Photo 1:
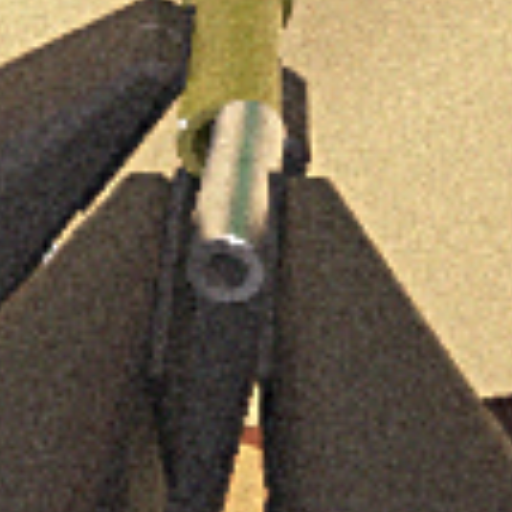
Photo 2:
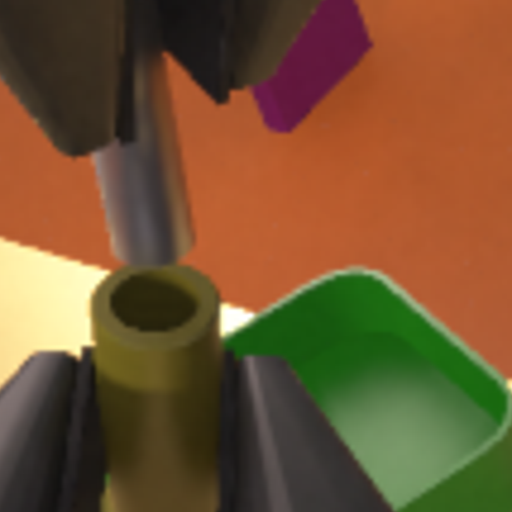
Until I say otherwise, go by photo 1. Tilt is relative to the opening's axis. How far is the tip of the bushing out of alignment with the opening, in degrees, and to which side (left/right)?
4 degrees, right
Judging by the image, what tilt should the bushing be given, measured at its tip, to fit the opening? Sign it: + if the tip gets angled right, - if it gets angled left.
-4°
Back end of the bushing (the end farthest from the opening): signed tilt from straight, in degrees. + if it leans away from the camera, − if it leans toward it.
-6°
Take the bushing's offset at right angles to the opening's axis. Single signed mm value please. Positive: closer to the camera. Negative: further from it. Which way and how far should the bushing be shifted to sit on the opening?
-4
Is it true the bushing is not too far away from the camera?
Yes
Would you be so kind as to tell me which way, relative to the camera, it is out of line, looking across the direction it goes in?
Toward the camera
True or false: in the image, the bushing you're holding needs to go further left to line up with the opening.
True
